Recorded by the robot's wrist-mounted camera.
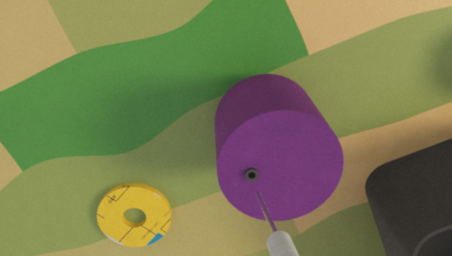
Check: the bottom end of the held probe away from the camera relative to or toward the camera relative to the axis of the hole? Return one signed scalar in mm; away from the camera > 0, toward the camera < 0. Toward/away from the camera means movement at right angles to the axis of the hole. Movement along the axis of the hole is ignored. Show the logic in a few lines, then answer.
Tip at [257, 191], hole at [251, 175]
Gap along the axis ≈ 14.8 mm
Pushed straight in, it lands at [253, 173]
Its miss has a component of 1.2 px toward the camera
Scale that way ≈ 1.71 px/mm
Offset = 1.2 / 1.71 = 0.7 mm
Final answer: -0.7
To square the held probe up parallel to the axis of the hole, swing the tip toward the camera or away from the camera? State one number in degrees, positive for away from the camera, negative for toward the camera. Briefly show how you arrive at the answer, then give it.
Tip at [257, 191]
30 mm back along its center line: [271, 225]
If it were straight, that would be at [266, 235]
The difference has a component of 8.4 px toward the camera
At about 2.05 px/mm, that's 8.4 / 2.05 = 4.1 mm
Its tail end leans asin(4.1 / 30) = 8° that way, so its tip points away from the camera
Final answer: -8
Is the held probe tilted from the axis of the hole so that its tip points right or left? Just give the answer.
left
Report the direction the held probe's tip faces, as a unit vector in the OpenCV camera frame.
[-0.12, -0.20, 0.97]
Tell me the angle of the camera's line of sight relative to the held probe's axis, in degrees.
28
